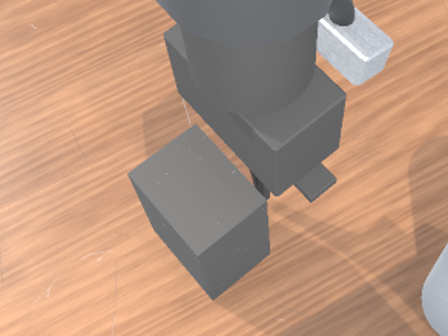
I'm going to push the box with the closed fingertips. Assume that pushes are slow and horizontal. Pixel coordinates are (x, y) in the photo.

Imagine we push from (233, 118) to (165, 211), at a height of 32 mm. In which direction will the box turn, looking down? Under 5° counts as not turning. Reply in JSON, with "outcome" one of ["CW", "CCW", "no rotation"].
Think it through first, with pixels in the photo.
In the photo, it goes mostly down.
The center of mass is at (204, 217). Projected to the push's height, it's at (206, 224).
The push's line passes left of the center of mass.
Pushing down, left of the center of mass, turns it counterclockwise.
Answer: {"outcome": "CCW"}
